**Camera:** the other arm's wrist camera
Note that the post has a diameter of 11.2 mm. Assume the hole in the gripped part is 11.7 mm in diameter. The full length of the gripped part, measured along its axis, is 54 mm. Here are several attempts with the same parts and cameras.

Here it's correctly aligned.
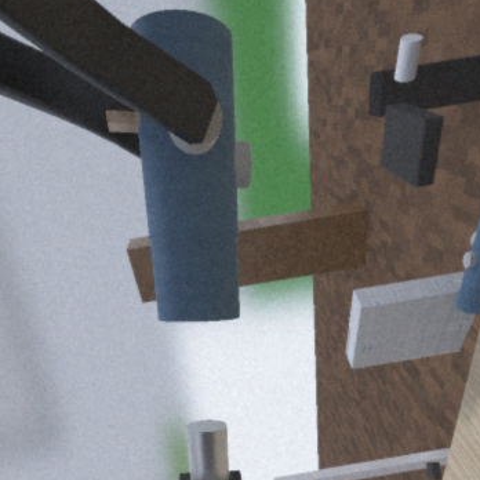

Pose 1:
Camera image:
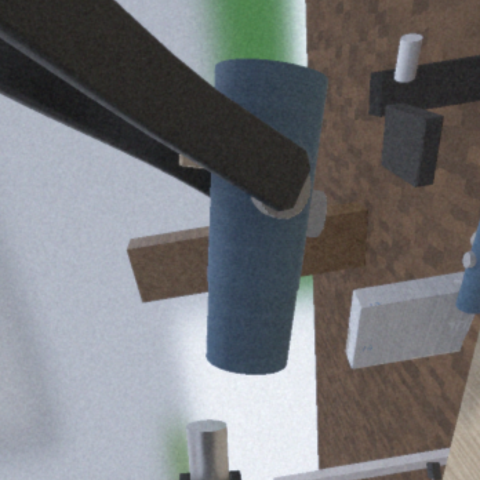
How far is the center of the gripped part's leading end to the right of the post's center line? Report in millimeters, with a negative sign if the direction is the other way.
11
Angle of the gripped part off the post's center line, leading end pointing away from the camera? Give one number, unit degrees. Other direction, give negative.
10
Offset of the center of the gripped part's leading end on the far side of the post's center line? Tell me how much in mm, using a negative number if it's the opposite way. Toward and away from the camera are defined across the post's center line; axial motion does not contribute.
-5
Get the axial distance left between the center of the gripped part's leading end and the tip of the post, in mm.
18

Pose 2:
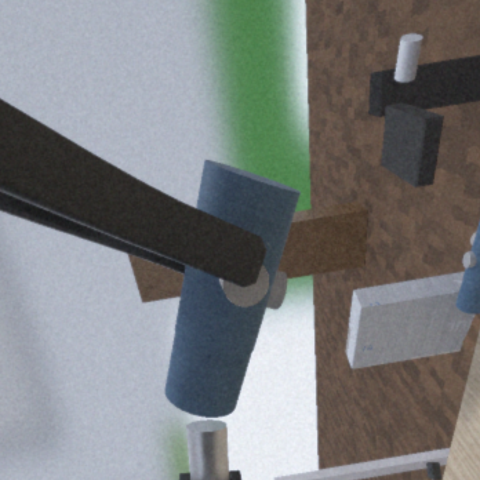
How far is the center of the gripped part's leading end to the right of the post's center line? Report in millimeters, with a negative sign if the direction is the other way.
-1
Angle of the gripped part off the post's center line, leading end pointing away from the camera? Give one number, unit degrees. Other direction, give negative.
16
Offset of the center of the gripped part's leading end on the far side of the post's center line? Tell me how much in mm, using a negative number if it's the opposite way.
5
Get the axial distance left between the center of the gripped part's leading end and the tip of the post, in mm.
6

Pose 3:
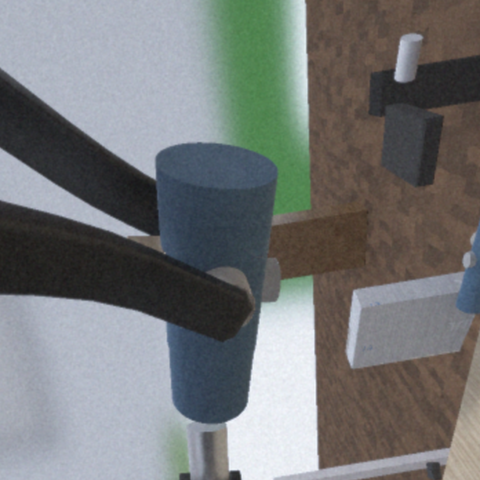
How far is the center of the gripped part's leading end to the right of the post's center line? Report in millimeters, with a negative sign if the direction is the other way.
1
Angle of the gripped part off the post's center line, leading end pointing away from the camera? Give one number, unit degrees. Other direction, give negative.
30
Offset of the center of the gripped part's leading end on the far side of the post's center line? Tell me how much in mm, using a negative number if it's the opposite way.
0
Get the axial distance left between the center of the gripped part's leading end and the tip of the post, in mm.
8

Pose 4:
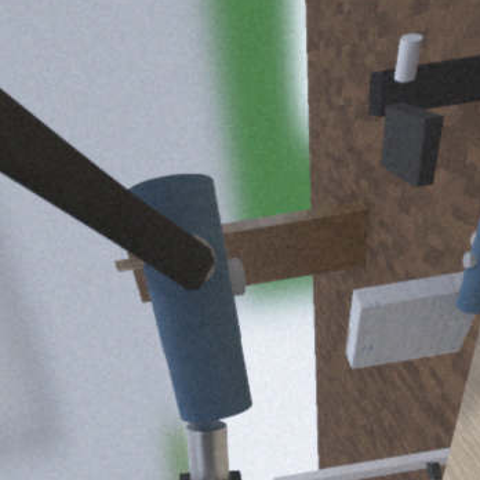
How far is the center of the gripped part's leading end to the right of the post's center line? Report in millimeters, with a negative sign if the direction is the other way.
3
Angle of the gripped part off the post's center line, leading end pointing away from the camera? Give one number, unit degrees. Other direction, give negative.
-3
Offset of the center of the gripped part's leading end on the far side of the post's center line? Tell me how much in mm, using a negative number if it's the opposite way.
2
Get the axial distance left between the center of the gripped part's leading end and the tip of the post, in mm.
3

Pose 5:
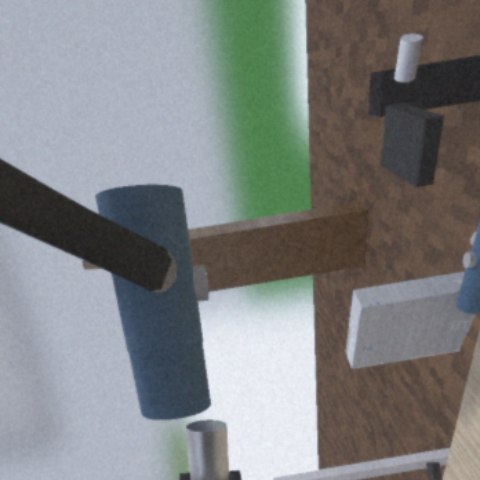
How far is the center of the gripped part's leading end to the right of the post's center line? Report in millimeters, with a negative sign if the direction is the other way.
-8
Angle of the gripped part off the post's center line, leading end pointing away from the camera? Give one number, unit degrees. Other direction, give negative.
0
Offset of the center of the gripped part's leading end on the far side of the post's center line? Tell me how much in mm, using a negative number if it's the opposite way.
10
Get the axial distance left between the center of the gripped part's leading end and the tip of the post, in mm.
3

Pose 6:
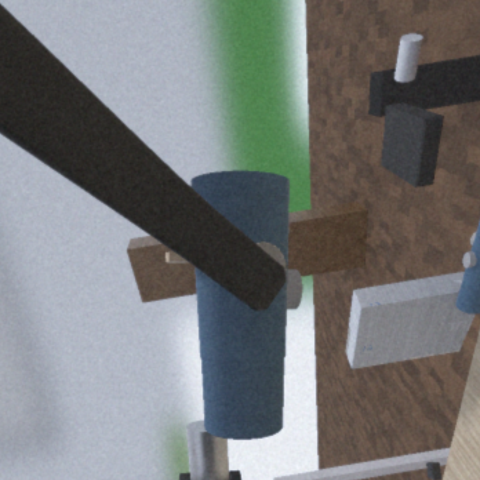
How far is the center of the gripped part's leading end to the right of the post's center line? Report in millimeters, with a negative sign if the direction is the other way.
10
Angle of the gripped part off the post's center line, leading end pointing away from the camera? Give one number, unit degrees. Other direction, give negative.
0
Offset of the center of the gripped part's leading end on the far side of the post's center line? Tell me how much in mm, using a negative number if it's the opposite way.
-8
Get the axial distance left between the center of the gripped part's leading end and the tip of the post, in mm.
2

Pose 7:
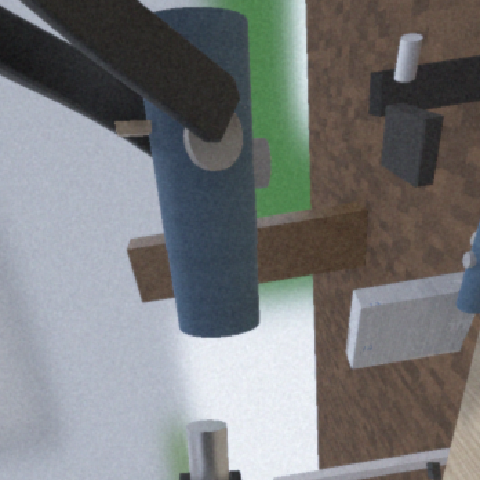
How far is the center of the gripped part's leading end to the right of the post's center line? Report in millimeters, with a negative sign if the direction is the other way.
5
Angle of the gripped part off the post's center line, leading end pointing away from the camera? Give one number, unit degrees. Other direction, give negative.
11
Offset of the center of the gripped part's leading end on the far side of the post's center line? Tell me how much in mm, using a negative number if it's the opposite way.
-1
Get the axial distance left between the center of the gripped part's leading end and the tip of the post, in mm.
26
